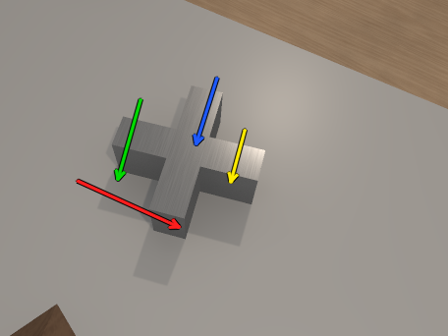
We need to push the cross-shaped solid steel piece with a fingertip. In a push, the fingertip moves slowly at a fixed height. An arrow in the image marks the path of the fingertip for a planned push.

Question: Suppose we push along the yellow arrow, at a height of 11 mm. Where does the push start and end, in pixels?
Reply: From (244, 130) to (230, 181)

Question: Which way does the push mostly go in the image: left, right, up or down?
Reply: down

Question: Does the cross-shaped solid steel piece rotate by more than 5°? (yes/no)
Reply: yes
